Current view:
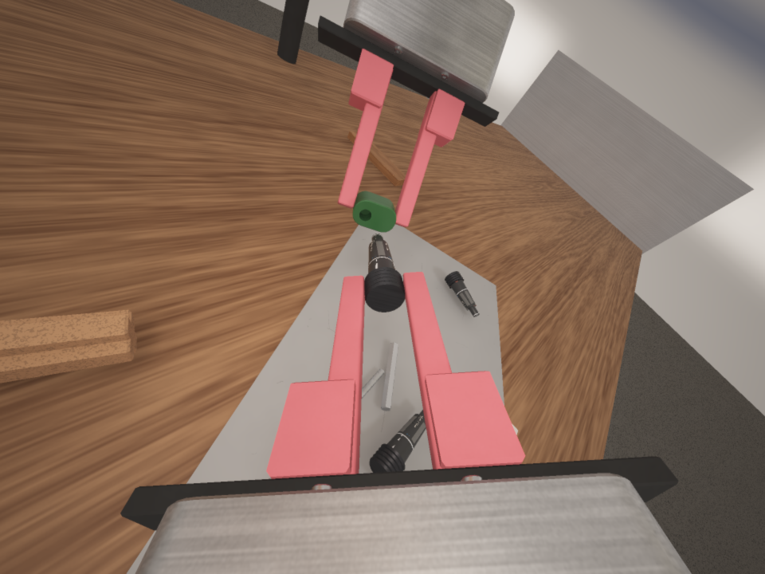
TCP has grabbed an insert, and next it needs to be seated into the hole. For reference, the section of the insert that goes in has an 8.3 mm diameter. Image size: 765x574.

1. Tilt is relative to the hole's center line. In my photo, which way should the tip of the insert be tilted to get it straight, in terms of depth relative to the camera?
Away from the camera

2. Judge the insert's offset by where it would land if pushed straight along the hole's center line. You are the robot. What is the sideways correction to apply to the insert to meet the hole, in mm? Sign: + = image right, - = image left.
-7.4 mm

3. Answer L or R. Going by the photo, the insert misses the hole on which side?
R

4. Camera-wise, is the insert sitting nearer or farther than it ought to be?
farther

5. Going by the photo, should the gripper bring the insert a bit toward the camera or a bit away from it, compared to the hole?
A bit toward the camera, 13.6 mm.

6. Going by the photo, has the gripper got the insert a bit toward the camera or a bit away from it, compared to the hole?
A bit away from the camera, 13.6 mm.
